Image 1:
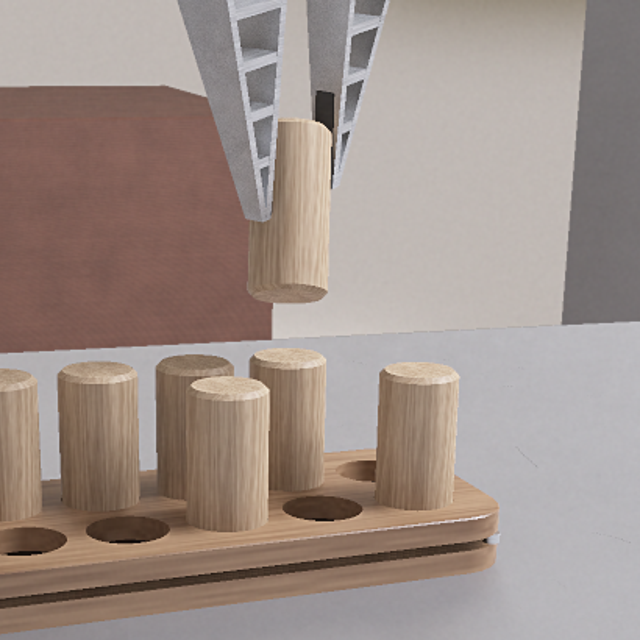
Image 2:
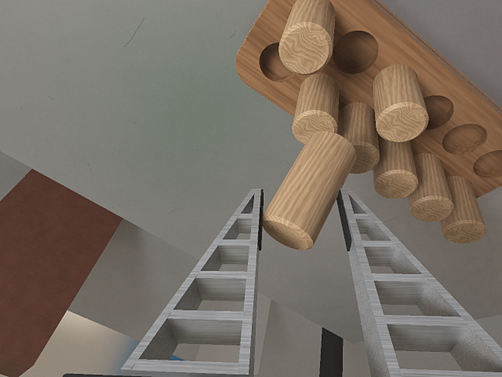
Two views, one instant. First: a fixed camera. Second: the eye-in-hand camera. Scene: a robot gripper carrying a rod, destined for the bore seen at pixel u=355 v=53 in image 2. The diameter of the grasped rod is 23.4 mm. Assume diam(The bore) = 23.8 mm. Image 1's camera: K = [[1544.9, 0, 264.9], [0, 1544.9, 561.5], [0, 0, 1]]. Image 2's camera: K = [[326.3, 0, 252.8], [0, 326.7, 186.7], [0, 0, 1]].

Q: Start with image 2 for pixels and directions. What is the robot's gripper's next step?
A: Tilt the rod's rear end 20° to the right and 10° nearer to the camera, pivoting on its leading end. Move the rod 10 mm to the right and 17 mm nearer to the camera. Then guide it straight in.
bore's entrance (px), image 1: (322, 508)
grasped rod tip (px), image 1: (287, 296)
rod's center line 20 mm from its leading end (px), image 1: (289, 228)
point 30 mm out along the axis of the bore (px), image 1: (324, 409)
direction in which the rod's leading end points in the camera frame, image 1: [-0.03, 1.00, -0.03]
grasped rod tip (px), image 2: (332, 147)
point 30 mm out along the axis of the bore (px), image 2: (355, 80)
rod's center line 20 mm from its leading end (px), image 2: (315, 180)
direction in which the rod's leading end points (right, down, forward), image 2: [0.49, -0.76, 0.42]
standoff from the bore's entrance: 59 mm
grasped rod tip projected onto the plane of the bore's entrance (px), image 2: (336, 84)
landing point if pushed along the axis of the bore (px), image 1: (284, 490)
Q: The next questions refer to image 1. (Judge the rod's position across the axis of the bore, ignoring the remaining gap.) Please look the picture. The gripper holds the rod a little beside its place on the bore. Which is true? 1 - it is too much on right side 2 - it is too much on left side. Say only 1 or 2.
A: 2
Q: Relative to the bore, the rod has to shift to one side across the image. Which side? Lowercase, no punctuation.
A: right
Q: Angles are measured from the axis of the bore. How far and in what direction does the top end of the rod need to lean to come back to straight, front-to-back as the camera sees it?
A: 22° toward the camera
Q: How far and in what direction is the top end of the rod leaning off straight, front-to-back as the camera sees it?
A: 22° away from the camera
